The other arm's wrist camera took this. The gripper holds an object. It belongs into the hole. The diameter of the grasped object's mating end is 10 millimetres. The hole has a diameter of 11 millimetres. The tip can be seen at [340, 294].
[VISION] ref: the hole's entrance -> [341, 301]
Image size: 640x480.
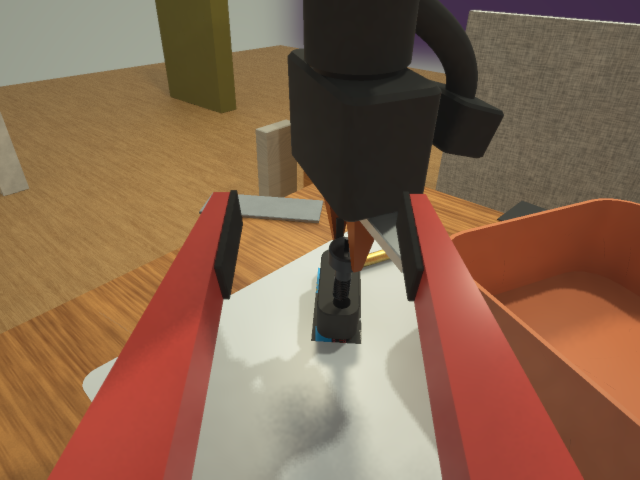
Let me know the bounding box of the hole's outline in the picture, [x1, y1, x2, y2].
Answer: [332, 295, 350, 308]
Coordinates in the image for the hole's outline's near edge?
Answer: [341, 308]
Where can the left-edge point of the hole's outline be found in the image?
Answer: [332, 301]
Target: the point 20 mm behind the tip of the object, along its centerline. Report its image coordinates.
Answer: [343, 272]
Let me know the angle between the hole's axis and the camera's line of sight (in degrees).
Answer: 41
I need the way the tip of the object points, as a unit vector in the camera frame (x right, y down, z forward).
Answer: [-0.05, 0.71, 0.71]
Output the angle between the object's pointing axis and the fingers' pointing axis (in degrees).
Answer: 7
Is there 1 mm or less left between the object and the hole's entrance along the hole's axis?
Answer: no
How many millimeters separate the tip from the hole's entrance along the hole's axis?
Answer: 7.1 mm
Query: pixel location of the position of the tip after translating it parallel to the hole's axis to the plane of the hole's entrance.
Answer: [340, 302]
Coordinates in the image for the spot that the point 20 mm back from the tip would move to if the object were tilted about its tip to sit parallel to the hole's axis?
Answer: [342, 270]
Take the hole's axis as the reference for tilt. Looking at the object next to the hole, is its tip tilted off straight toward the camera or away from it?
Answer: Its tip is tilted off away from the camera.
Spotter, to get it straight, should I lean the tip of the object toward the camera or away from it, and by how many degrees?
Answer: Toward the camera, 4°
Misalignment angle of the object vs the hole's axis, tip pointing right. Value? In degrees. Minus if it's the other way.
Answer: -2
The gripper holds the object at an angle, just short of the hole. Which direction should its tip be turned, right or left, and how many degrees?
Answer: Right, 2 degrees
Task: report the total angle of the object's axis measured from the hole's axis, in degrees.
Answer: 5
